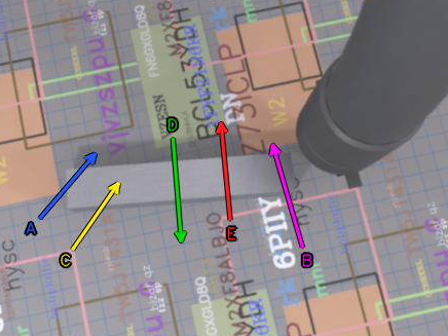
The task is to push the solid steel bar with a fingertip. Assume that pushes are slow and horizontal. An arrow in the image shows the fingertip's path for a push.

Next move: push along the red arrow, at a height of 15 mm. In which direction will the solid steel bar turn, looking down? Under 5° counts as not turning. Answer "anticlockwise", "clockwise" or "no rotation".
anticlockwise
